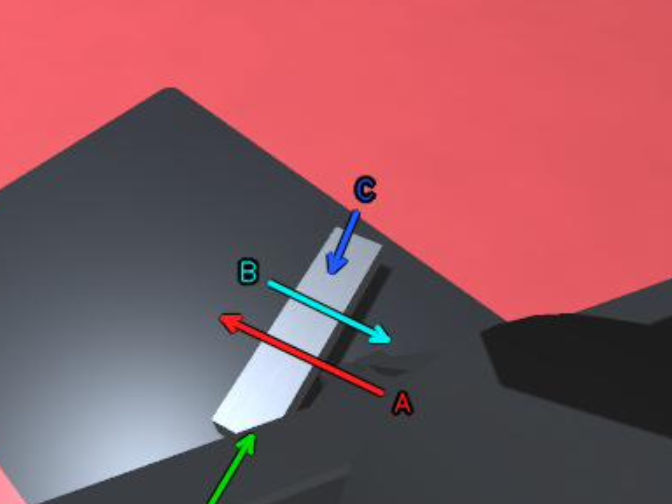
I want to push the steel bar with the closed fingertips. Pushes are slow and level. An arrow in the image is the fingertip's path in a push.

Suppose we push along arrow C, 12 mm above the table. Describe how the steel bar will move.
It slides along with almost no turn.

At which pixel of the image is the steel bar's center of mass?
(305, 333)
